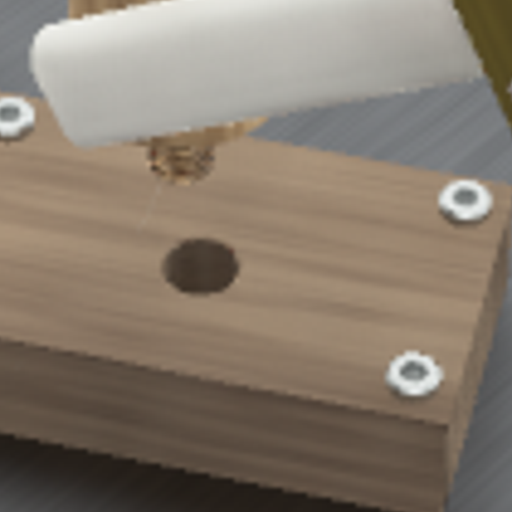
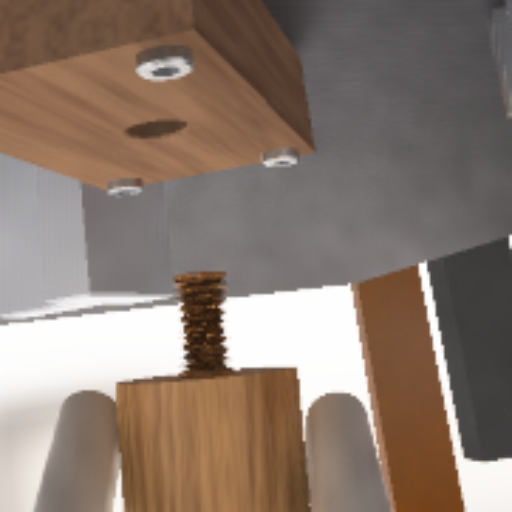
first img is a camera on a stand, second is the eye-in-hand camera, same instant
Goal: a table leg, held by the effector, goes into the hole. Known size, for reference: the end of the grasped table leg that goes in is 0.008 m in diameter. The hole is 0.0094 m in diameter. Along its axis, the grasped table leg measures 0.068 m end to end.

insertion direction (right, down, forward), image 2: [-0.13, -0.95, 0.29]
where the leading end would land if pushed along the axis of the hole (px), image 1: (184, 284)
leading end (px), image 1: (181, 162)
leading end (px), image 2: (199, 274)
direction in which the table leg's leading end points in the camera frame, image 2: [-0.09, -0.96, 0.26]
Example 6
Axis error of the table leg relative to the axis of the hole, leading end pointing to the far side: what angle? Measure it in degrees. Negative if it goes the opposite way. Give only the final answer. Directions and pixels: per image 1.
-3
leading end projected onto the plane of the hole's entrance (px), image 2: (182, 126)
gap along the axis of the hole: 21.8 mm
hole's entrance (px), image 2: (156, 129)
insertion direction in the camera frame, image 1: [0.00, 0.66, 0.75]
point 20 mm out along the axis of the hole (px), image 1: (198, 153)
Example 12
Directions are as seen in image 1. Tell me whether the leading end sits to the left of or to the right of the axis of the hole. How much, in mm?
2.1 mm left
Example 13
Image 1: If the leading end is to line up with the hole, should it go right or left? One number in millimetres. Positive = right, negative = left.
2.1
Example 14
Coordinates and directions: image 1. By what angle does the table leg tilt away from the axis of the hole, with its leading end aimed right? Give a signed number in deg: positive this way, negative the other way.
0
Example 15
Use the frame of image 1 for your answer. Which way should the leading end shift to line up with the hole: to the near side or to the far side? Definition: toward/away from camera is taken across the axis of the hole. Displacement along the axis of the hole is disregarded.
far side
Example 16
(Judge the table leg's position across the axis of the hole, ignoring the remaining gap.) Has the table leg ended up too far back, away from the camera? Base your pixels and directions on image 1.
No
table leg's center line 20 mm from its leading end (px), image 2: (210, 423)
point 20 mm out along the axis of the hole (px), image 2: (171, 264)
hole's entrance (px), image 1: (200, 265)
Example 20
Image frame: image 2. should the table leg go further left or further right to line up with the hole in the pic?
further left
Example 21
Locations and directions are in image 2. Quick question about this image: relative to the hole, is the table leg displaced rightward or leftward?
It's displaced rightward.
